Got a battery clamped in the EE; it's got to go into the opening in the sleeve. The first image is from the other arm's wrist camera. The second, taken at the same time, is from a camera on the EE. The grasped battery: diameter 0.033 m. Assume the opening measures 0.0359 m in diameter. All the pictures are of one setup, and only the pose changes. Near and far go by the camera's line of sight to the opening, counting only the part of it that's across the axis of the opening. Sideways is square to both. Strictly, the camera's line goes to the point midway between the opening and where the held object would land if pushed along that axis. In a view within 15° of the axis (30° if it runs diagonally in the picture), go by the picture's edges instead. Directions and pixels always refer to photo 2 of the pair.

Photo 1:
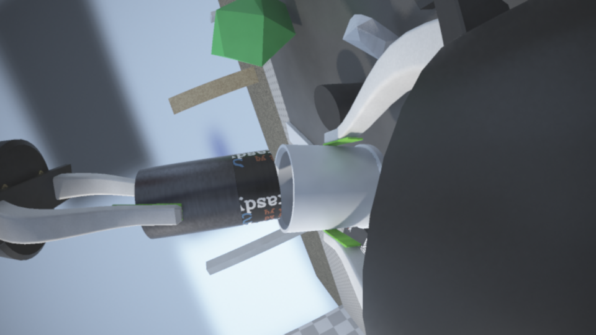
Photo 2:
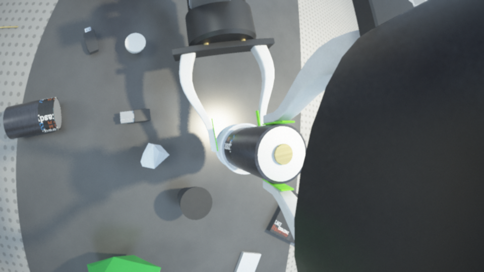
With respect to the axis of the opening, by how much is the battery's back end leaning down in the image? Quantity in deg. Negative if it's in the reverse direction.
0
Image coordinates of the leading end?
(244, 148)
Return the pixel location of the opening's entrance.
(245, 148)
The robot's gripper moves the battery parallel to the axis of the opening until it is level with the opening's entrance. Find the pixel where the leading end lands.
(242, 148)
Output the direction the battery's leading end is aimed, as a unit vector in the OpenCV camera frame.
[-0.33, 0.00, 0.94]

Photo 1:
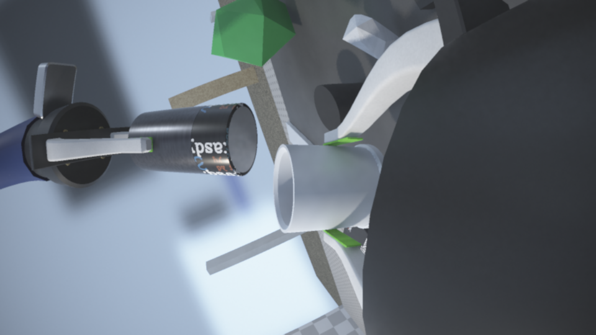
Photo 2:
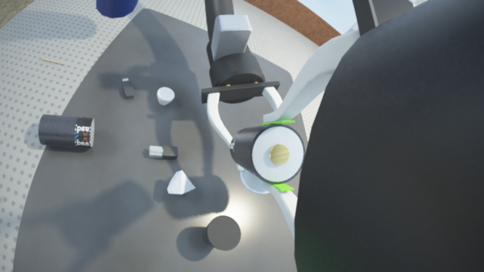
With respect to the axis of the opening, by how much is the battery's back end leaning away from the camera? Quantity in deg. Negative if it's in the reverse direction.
-25
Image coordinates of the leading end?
(249, 147)
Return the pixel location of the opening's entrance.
(271, 157)
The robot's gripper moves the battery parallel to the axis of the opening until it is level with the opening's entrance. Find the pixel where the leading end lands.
(246, 157)
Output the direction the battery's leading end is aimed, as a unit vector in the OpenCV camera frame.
[-0.22, 0.00, 0.98]
